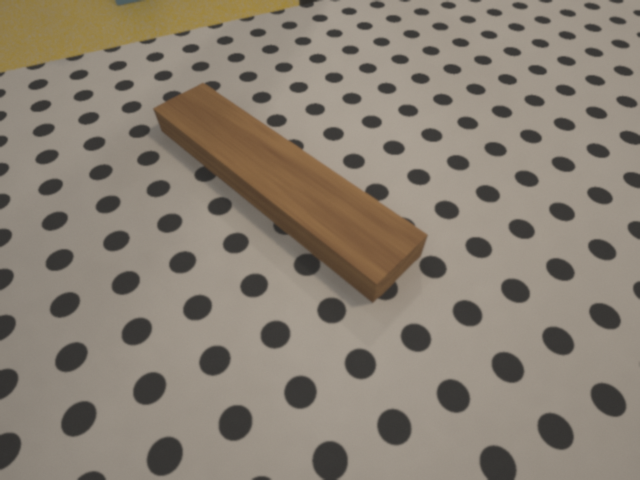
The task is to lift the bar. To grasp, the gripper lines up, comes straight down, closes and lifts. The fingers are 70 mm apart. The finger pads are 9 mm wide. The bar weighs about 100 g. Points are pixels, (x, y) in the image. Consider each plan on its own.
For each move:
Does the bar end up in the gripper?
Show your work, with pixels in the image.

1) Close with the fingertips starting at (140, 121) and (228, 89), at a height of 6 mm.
Way in: clear.
The fingers overlap it by 14 mm from their tips.
They meet a corner or a slope.
That's too steep for friction to hold.
Answer: No

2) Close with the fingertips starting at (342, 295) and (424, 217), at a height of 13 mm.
Way in: clear.
The fingers overlap it by 7 mm from their tips.
They meet a corner or a slope.
That's too steep for friction to hold.
Answer: No

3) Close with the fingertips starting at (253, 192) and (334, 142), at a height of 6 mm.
Way in: a finger hits the bar at (253, 179).
Answer: No
